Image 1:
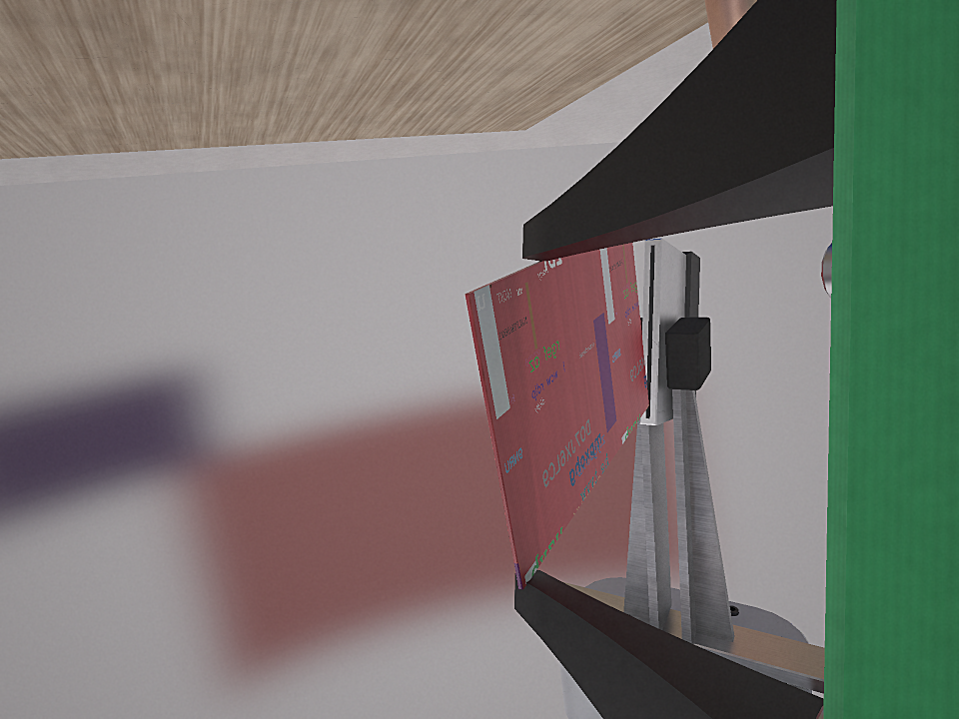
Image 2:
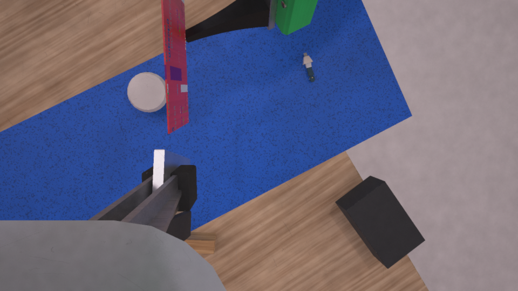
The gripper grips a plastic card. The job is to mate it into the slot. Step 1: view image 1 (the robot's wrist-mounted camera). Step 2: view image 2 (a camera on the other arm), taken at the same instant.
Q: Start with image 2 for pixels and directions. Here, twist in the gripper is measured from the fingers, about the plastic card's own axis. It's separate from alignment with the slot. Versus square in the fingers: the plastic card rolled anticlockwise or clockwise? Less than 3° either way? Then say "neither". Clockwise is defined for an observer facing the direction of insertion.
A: neither

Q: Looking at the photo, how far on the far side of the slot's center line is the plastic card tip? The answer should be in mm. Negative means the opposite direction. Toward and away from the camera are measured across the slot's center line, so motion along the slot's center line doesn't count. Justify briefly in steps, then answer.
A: Image 2: tip at (179, 127), slot at (175, 154)
Image 1: tip at (638, 317), slot at (650, 332)
Let g be the gap along the axis, d the offset away from image 2's camera, and s the offset to the right in image 2
s ≈ 2.2 mm
In image 2 it looks 17.2 mm out along the axis: 1.0 g - 0.09 d = 17.2
In image 1 it looks -3.6 mm across the axis (down is positive): -0.92 d - 0.38 s = -3.6
Solving: g = 17.5 mm, d = 3.0 mm
=> +3.0

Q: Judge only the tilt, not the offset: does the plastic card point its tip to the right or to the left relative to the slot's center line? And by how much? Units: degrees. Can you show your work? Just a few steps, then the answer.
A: Tip at (179, 127)
50 mm back along its center line: (176, 44)
If it were straight, that would be at (182, 52)
The difference has a component of 6.5 px to the left
At about 1.66 px/mm, that's 6.5 / 1.66 = 3.9 mm
Its tail end leans asin(3.9 / 50) = 4° that way, so its tip points to the right
=> 4° right

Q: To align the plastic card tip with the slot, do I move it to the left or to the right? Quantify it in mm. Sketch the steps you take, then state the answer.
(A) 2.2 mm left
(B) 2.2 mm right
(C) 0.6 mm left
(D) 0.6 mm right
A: Tip at (179, 127), slot at (175, 154)
Gap along the axis ≈ 17.6 mm
Pushed straight in, it lands at (178, 155)
Its miss has a component of 3.7 px to the right
Scale that way ≈ 1.68 px/mm
Offset = 3.7 / 1.68 = 2.2 mm
=> A

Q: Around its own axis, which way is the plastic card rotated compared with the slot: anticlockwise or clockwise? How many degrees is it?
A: 2° anticlockwise

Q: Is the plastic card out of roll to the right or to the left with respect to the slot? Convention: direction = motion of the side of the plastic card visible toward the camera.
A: right

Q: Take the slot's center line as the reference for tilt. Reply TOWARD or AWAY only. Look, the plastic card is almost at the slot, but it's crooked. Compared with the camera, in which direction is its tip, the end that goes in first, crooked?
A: AWAY
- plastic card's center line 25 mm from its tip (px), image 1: (611, 343)
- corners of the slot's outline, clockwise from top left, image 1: (650, 248), (654, 248), (650, 415), (645, 415)
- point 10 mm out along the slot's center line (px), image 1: (641, 330)
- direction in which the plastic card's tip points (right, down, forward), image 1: [0.50, -0.32, 0.80]
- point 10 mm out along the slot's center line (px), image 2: (175, 138)
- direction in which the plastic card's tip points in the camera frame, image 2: [-0.01, 0.98, 0.19]
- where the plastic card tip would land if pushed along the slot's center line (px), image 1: (655, 321)

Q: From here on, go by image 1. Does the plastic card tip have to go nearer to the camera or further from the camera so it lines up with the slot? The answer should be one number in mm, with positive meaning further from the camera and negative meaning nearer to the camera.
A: +0.8

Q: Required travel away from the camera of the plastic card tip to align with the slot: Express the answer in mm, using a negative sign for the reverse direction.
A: +0.8
